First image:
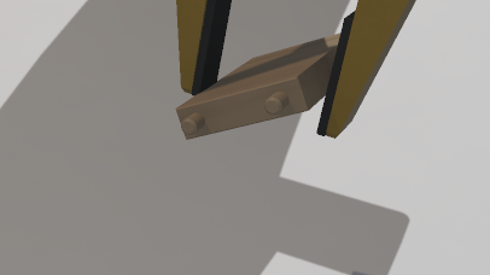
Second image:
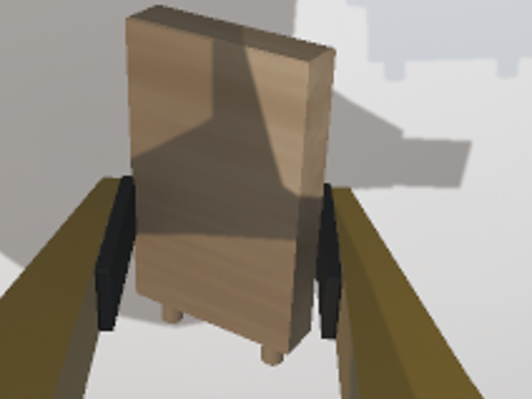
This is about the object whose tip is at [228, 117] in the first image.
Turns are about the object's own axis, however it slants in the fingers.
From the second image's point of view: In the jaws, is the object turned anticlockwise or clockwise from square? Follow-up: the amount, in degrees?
clockwise, 31 degrees
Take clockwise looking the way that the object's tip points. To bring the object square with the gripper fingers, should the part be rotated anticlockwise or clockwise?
anticlockwise
